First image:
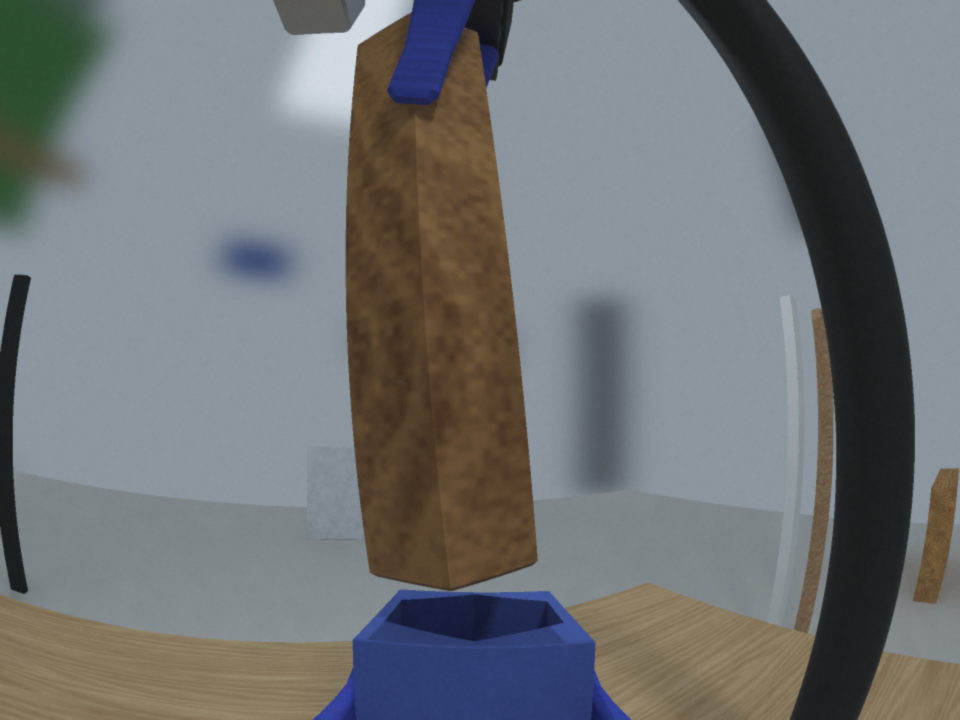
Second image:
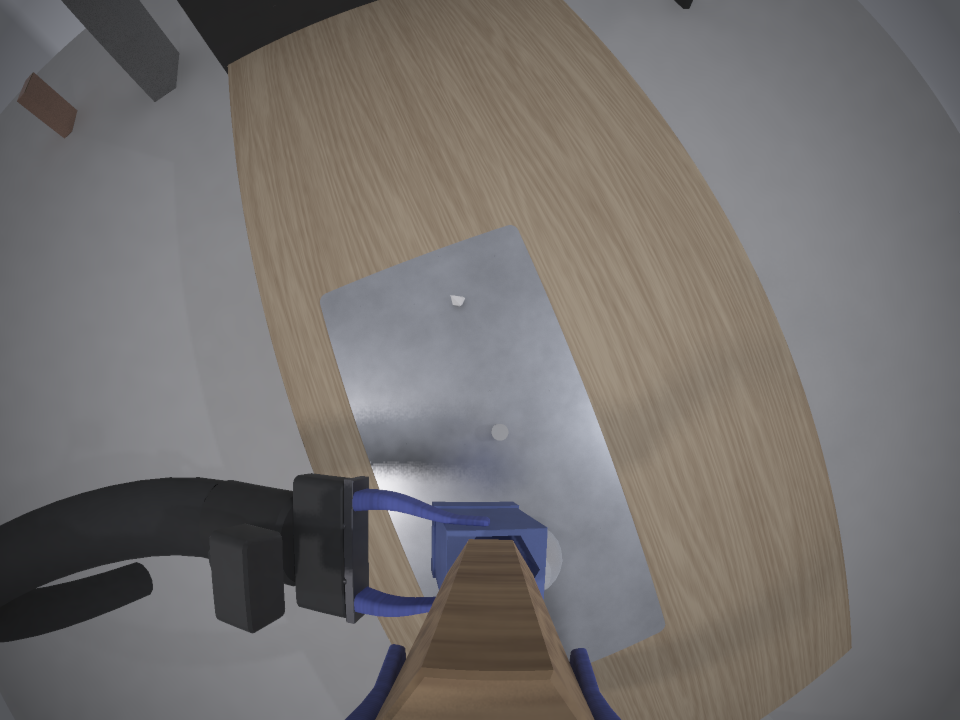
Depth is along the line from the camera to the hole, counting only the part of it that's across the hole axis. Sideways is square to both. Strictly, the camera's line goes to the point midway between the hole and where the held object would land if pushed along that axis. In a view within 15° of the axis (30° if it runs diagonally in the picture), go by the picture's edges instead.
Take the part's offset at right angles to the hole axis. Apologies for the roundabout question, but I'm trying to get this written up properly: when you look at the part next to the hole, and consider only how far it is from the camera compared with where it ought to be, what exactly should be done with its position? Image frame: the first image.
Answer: Move it farther from the camera
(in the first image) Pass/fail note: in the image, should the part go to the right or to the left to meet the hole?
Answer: To the right
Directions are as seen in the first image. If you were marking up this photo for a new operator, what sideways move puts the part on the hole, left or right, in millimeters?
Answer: Right, 4.8 mm
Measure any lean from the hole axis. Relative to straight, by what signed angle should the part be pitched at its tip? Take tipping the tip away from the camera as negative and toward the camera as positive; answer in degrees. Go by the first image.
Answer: +12°
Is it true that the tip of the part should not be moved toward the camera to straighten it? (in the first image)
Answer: No
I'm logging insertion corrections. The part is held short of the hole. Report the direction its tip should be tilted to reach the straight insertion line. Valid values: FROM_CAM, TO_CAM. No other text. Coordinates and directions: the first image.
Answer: TO_CAM
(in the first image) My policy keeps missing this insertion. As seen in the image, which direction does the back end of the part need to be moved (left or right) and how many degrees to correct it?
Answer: Right, 6 degrees
